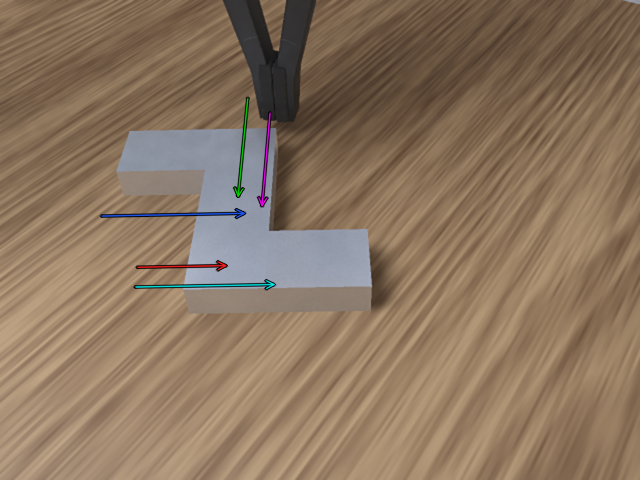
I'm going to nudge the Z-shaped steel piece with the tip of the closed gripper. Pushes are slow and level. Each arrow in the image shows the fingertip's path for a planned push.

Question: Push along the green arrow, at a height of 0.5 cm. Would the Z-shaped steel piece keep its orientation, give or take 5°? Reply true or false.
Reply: true
